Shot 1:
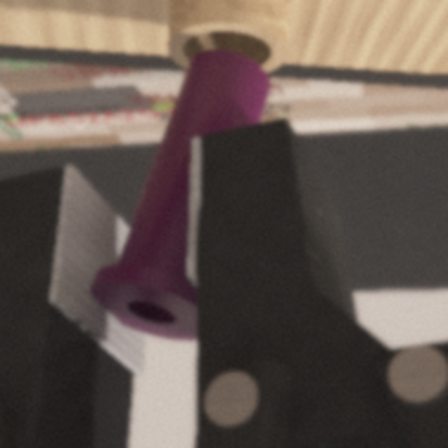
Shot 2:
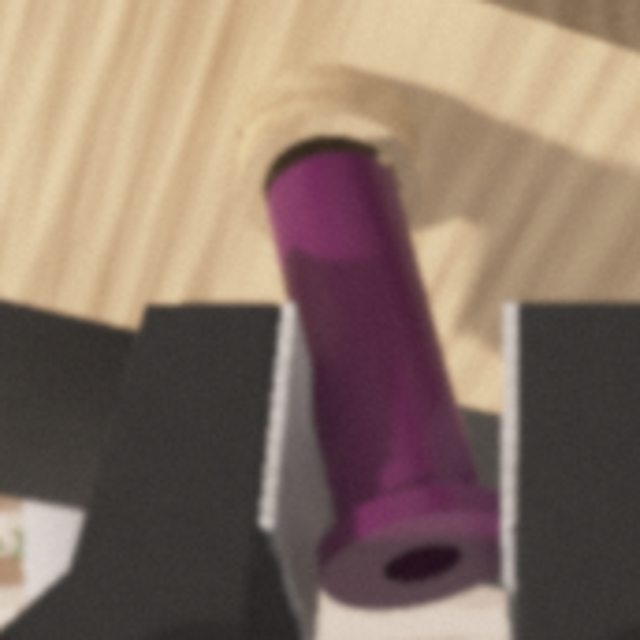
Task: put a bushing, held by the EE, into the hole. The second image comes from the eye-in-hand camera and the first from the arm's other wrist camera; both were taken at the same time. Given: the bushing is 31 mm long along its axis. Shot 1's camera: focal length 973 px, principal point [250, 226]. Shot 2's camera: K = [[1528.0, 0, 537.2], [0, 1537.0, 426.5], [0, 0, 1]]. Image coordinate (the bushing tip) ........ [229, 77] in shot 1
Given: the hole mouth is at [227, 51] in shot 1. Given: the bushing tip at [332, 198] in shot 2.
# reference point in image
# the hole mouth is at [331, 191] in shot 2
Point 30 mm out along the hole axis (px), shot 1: [216, 302]
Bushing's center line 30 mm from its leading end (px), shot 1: [154, 304]
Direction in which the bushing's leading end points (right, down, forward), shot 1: [0.25, -0.86, 0.45]
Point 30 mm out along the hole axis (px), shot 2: [343, 475]
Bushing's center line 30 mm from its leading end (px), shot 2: [419, 549]
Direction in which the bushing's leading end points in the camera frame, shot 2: [-0.26, -0.84, 0.48]
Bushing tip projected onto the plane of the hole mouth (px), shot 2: [331, 177]
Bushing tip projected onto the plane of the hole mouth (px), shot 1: [230, 56]

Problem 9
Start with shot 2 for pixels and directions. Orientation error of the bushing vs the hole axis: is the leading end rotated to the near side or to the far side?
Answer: Near side

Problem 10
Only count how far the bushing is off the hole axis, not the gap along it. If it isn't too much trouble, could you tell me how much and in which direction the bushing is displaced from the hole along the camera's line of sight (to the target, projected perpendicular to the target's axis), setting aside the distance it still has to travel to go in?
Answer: 1.3 mm toward the camera

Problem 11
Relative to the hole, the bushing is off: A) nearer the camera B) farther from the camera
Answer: A

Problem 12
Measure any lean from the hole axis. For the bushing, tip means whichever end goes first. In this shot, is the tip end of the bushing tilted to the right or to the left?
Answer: It's tilted to the left.

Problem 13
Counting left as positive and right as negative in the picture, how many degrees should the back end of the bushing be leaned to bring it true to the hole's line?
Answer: 9°

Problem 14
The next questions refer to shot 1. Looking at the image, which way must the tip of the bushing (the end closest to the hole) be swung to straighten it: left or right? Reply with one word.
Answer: left
